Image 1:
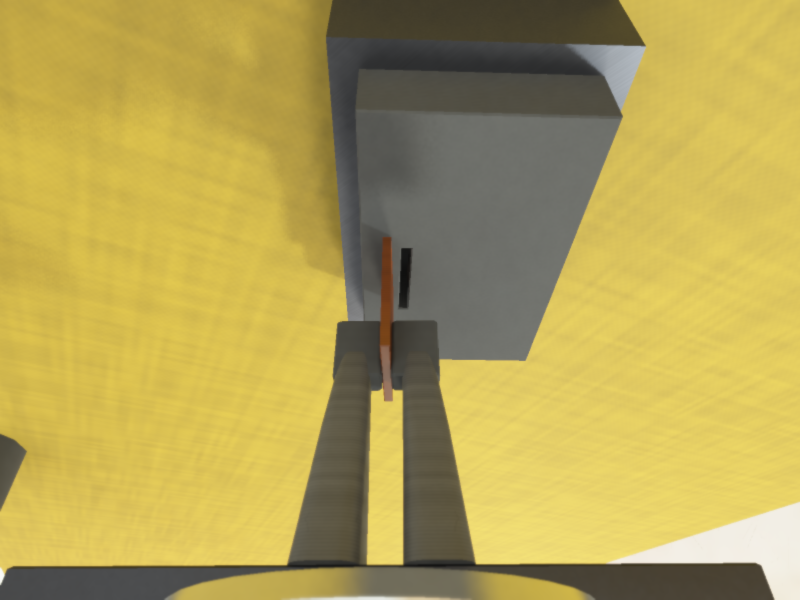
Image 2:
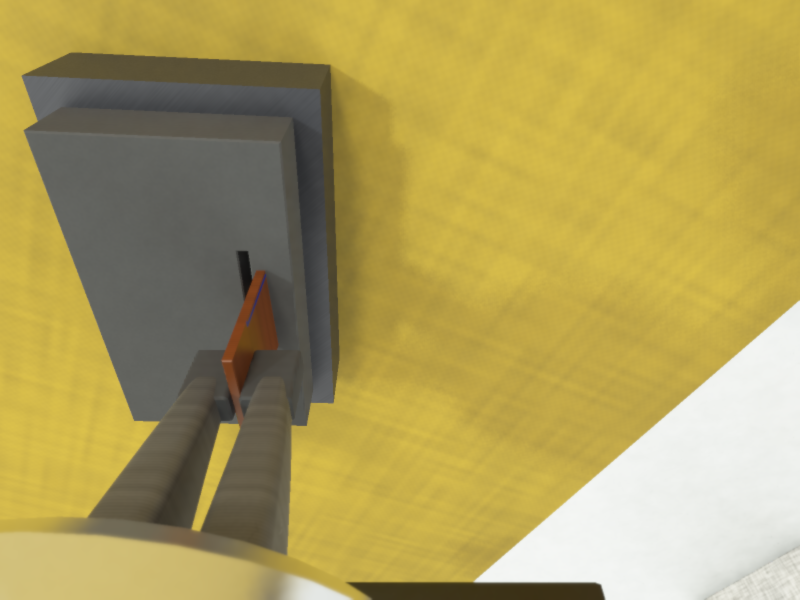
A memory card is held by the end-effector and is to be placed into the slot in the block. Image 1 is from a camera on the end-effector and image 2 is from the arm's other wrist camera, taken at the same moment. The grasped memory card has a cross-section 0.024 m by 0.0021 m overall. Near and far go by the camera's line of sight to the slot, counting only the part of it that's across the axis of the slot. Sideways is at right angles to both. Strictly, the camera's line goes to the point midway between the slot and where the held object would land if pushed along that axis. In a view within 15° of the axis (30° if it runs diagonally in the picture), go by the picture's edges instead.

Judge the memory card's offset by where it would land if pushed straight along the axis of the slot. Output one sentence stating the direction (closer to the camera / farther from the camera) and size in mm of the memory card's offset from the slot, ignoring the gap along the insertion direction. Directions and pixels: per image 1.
The memory card is 5 mm closer to the camera.
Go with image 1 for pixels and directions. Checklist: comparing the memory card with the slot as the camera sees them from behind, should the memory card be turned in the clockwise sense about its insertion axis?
Yes
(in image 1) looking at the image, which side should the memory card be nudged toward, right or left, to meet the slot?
right
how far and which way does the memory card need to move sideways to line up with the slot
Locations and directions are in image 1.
4 mm right
